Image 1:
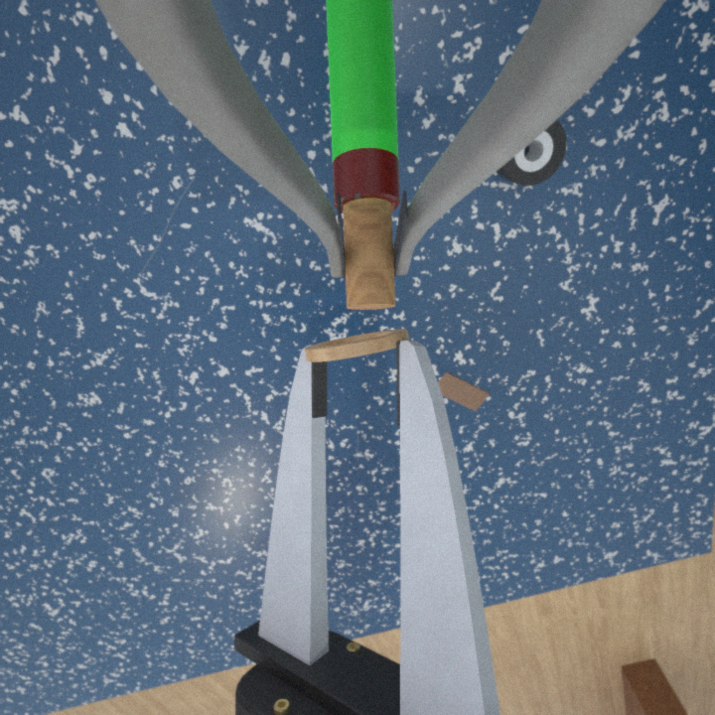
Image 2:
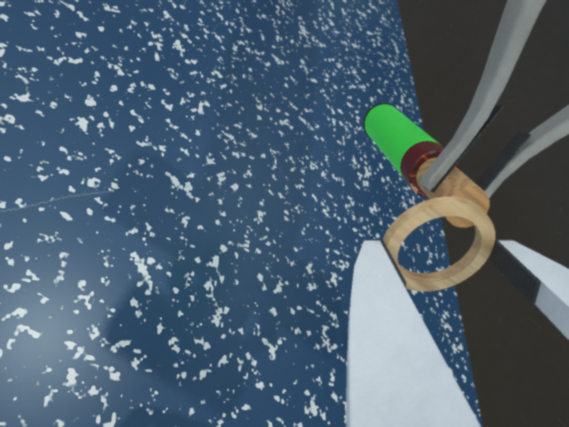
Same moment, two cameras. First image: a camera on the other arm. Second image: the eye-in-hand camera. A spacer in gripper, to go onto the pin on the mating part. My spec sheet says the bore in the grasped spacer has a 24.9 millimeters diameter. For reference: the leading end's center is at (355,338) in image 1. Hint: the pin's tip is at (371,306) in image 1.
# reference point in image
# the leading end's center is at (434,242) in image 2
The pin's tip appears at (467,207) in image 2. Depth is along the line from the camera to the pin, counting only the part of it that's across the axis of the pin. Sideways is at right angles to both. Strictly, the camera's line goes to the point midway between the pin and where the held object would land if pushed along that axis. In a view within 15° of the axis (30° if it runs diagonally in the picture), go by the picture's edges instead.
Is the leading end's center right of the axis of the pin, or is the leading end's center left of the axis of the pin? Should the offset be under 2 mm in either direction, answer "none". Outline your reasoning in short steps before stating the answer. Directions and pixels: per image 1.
Leading end at (355,338), pin at (371,306)
Gap along the axis ≈ 8.3 mm
Pushed straight on, it lands at (354,312)
Its miss has a component of 16.8 px left
Scale that way ≈ 3.33 px/mm
Offset = 16.8 / 3.33 = 5.0 mm
Answer: left
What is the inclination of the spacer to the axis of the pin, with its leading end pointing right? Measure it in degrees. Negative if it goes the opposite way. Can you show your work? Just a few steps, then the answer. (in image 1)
Leading end at (355,338)
10 mm back along its center line: (361,369)
If it were straight, that would be at (356,370)
The difference has a component of 4.5 px right
At about 3.15 px/mm, that's 4.5 / 3.15 = 1.4 mm
Its tail end leans asin(1.4 / 10) = 8° that way, so its leading end points left
Answer: -8
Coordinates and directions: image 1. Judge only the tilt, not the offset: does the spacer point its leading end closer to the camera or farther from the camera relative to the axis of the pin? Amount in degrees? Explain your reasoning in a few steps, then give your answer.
If it were straight, the spacer would be seen about 88° from end-on
It's seen about 94° from end-on
Its tail end leans 94 - 88 = 6° farther from the camera, so its leading end points closer to the camera
Answer: 6° closer
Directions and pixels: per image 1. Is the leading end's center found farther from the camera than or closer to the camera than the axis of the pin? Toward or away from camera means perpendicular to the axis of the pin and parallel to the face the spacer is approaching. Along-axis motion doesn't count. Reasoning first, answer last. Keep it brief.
Image 1: leading end at (355,338), pin at (371,306)
Image 2: leading end at (434,242), pin at (467,207)
Let g be the gap along the axis, d the offset away from image 1's camera, and s the offset to the right in image 1
s ≈ -5.0 mm
In image 1 it looks 9.7 mm out along the axis: 0.99 g + 0.11 d = 9.7
In image 2 it looks -13.7 mm across the axis (right is positive): -1.0 d + 0.07 s = -13.7
Solving: g = 8.3 mm, d = 13.4 mm
Answer: farther
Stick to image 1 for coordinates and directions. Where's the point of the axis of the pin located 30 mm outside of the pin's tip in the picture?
(375,412)
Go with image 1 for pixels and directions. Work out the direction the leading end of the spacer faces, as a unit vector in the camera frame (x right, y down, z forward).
[-0.18, -0.98, -0.11]
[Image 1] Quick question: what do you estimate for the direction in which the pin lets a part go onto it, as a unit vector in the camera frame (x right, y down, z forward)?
[-0.04, -1.00, 0.00]
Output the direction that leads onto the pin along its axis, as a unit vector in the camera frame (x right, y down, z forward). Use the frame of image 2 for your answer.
[-0.06, -0.42, 0.90]
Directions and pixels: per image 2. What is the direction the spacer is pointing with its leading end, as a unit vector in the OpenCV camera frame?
[-0.10, -0.57, 0.81]
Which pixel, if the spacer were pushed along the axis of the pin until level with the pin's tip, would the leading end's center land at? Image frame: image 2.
(425,229)
